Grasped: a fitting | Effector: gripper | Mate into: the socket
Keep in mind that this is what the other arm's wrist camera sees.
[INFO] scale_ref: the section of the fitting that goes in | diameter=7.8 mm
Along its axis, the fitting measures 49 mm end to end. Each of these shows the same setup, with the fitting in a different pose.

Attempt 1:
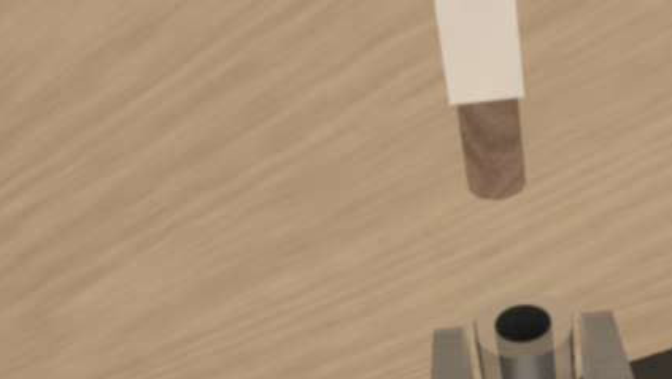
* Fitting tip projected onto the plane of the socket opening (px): [513, 321]

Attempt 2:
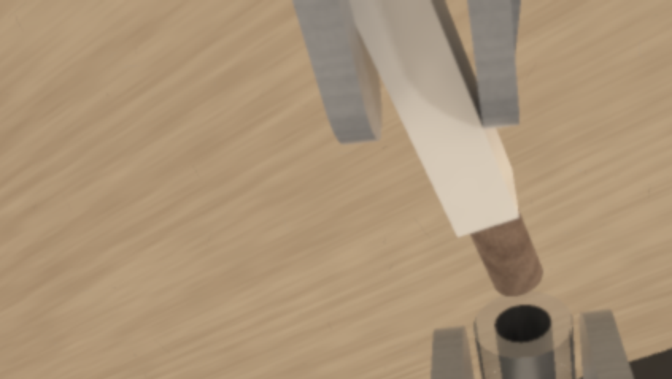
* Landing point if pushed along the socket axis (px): [522, 308]

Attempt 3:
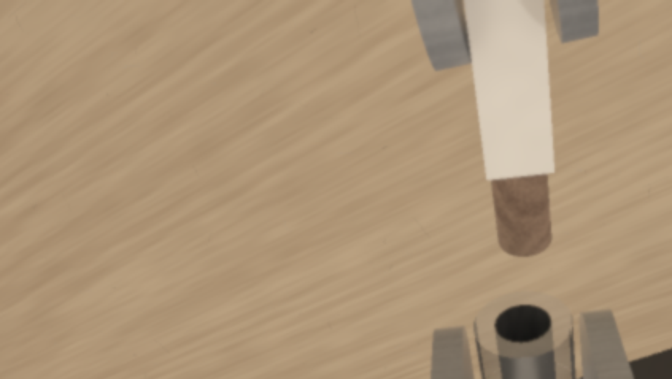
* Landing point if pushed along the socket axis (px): [531, 308]

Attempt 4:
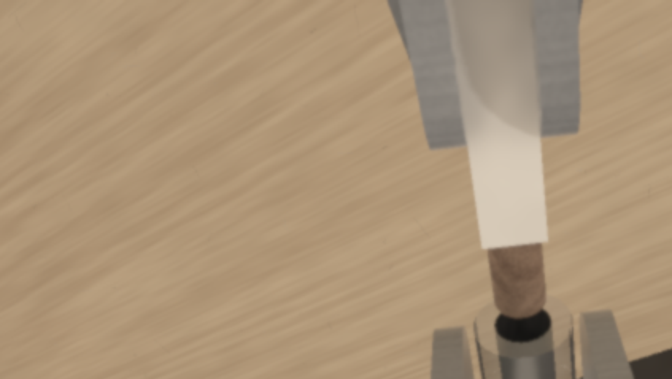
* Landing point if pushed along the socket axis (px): [522, 323]

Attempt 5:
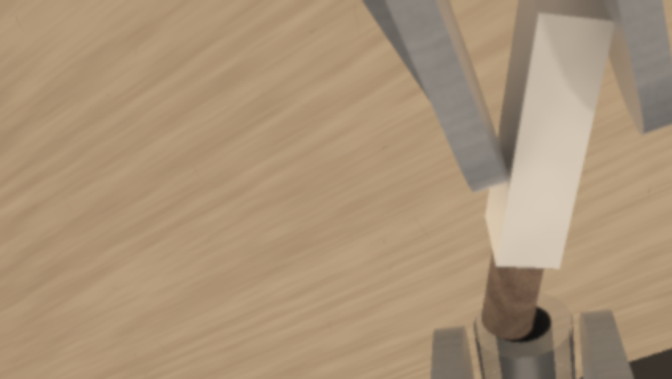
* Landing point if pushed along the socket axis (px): [506, 328]

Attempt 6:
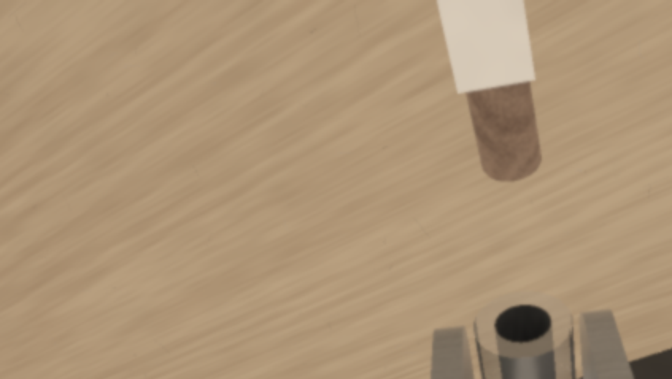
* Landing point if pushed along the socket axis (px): [529, 329]

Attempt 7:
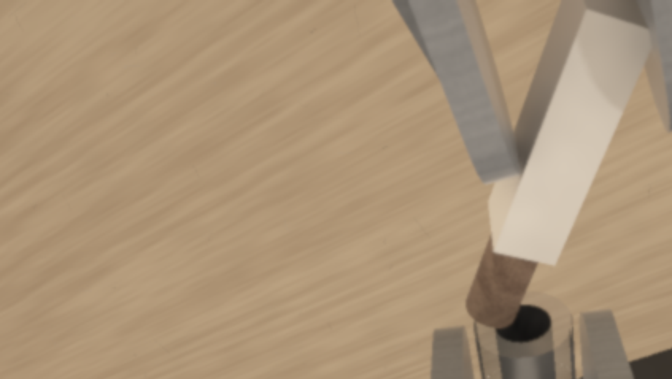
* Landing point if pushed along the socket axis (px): [491, 325]

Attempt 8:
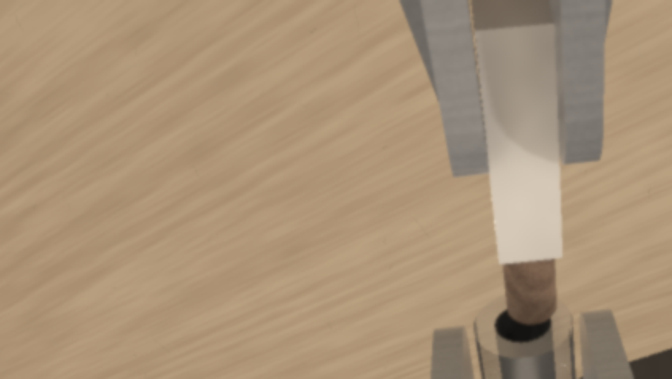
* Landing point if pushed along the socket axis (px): [532, 308]
